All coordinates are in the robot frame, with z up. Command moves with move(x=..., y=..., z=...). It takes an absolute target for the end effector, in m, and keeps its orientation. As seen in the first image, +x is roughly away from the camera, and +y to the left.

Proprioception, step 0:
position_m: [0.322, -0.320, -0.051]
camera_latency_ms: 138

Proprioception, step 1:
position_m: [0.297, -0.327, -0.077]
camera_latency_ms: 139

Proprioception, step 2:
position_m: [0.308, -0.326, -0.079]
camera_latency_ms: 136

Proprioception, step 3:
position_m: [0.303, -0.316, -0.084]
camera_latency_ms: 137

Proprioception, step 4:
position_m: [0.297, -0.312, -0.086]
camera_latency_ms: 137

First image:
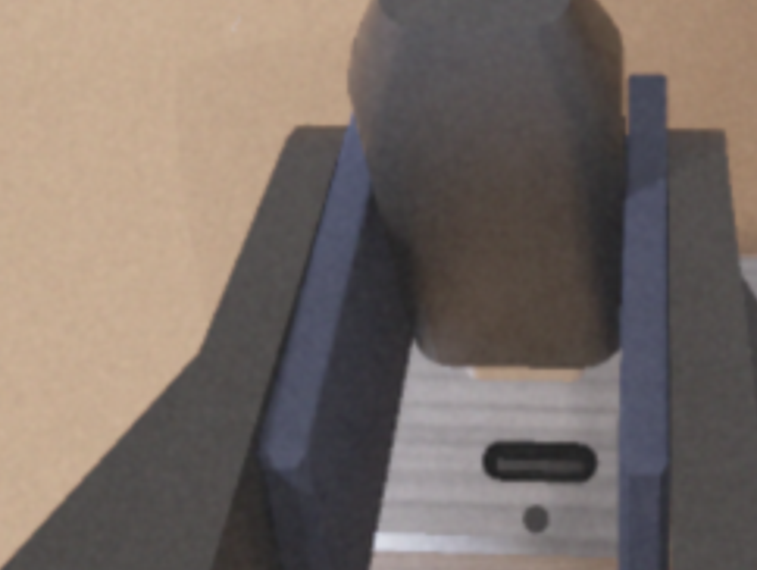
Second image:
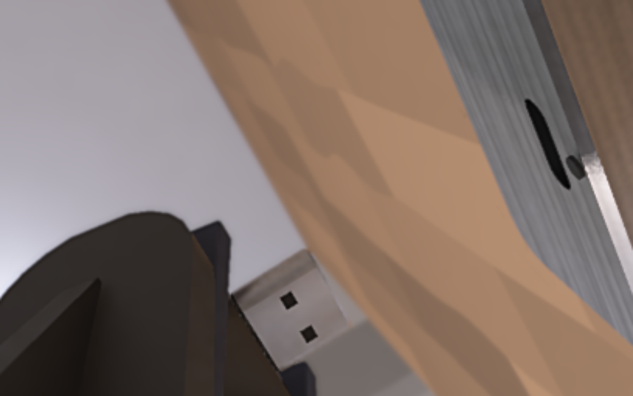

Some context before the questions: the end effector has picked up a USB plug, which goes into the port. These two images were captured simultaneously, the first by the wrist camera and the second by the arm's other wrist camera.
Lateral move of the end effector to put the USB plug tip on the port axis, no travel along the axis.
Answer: move(x=0.299, y=-0.312, z=-0.086)

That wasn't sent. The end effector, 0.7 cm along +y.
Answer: move(x=0.297, y=-0.305, z=-0.086)

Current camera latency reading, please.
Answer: 137 ms
